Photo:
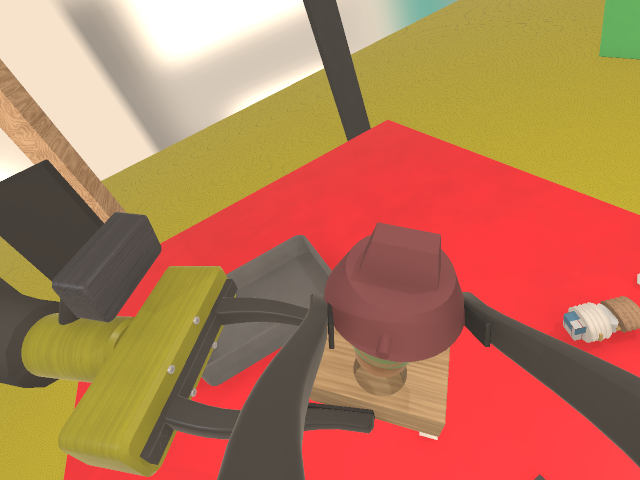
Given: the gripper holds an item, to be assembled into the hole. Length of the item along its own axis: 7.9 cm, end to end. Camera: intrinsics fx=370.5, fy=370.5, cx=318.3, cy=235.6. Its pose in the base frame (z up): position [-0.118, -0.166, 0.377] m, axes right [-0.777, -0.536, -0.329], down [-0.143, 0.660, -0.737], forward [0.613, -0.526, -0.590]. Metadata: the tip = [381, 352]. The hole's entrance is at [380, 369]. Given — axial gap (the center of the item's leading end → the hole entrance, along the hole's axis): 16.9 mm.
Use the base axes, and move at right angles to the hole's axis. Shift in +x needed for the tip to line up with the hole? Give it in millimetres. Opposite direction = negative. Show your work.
Move right ≈ 0.4 mm, along [-0.90, -0.33, -0.29]
Move away from the camera ≈ -0.4 mm, along [0.34, -0.94, 0.03]
x: 0.4 × -0.9 + -0.4 × 0.34 = -0.5 mm
Final answer: -0.5
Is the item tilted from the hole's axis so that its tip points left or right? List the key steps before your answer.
Tip at [381, 352]
50 mm back along its center line: [395, 289]
If it were straight, that would be at [389, 289]
The difference has a component of 6.0 px right
At about 2.62 px/mm, that's 6.0 / 2.62 = 2.3 mm
Its rear end leans asin(2.3 / 50) = 3° that way, so its tip points left
Final answer: Left
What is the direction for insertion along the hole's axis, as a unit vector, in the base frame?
[0.28, 0.07, -0.96]
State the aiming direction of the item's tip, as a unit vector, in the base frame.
[0.32, 0.09, -0.94]
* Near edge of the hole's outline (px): [376, 395]
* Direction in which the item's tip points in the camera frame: [0.01, 0.71, 0.70]
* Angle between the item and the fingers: 54°
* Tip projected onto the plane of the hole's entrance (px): [379, 368]
